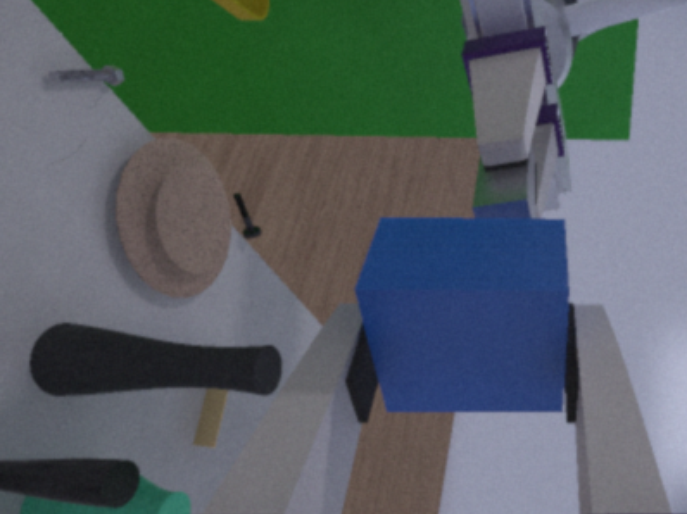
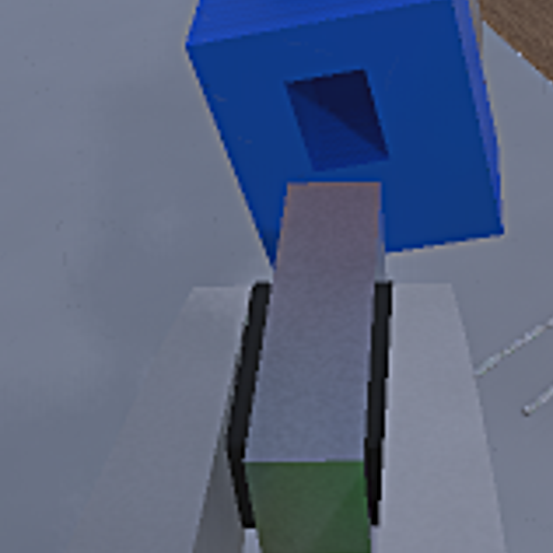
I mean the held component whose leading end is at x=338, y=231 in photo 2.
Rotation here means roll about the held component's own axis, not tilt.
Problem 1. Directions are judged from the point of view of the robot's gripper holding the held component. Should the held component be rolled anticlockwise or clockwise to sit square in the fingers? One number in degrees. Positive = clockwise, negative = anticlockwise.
0
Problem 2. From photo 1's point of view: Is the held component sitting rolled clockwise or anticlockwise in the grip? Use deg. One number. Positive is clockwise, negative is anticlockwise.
0
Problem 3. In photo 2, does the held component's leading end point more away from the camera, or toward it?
Away
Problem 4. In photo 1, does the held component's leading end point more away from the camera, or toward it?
Toward
